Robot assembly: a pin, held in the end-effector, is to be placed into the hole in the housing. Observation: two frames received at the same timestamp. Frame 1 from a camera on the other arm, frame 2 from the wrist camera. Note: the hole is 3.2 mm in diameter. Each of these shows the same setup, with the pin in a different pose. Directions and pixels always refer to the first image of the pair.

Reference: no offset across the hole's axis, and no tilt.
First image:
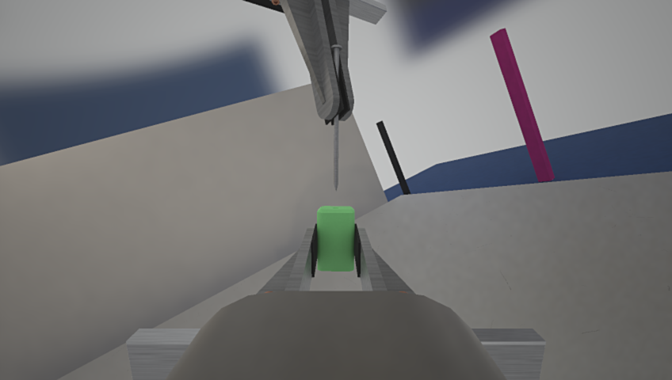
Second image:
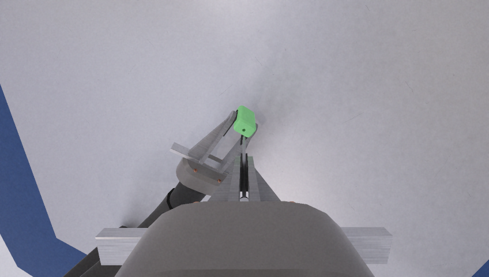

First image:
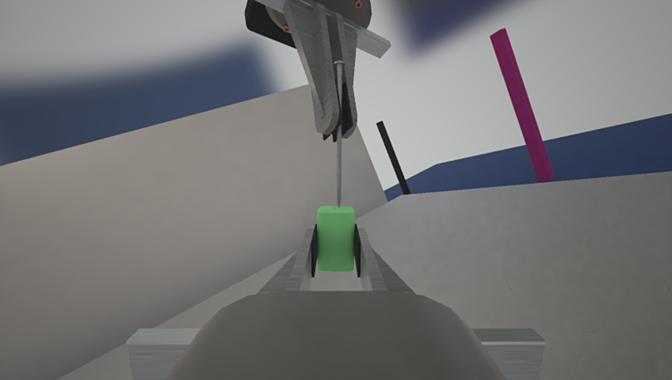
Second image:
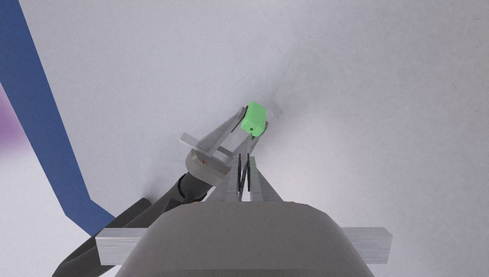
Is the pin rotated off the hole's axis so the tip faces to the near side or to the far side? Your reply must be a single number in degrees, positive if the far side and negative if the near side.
0
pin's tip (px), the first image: (338, 207)
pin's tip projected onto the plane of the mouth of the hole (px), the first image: (338, 208)

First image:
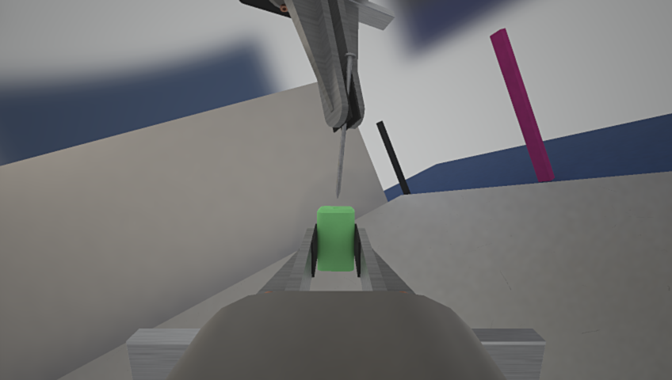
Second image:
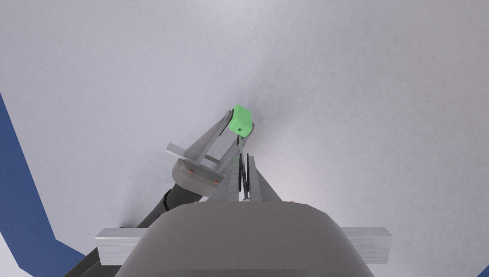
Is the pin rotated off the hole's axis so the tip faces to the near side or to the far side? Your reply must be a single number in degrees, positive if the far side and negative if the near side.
0
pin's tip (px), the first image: (337, 198)
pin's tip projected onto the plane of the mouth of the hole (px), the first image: (337, 208)

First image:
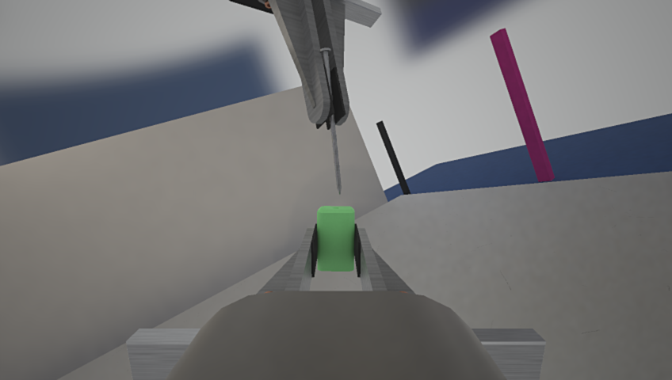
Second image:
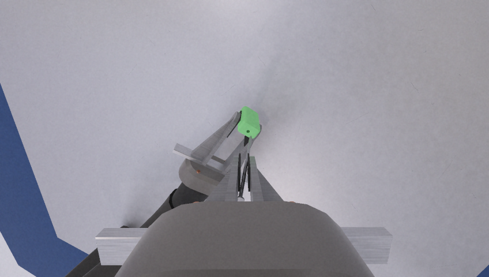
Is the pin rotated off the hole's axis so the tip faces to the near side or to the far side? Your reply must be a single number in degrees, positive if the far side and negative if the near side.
+4
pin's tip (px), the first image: (339, 194)
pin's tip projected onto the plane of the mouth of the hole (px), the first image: (339, 207)

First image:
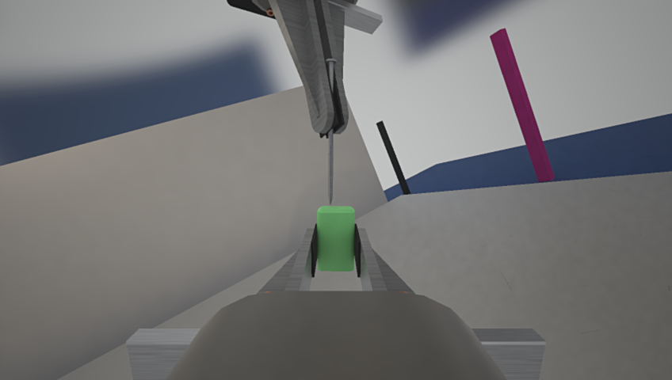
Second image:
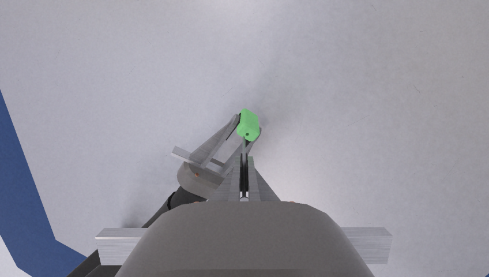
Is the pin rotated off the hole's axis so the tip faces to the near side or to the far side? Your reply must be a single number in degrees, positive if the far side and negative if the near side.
0
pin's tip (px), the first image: (330, 204)
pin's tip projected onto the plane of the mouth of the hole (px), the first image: (330, 208)
